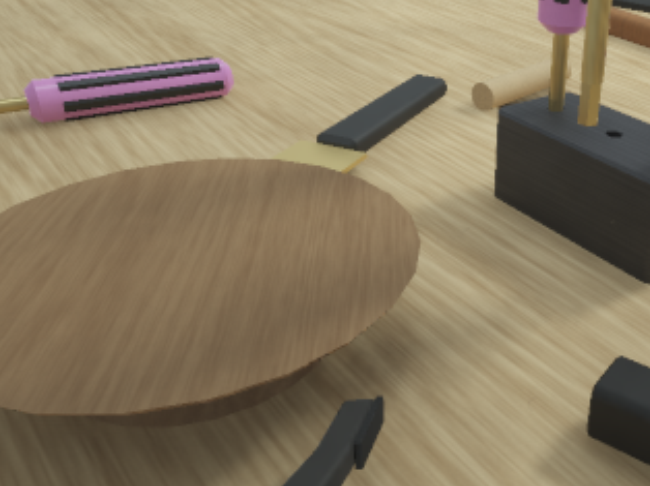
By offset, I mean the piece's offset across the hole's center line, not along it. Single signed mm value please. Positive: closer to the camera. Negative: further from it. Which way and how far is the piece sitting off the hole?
52

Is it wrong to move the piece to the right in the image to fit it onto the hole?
No

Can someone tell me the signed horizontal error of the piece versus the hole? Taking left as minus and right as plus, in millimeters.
-7 mm
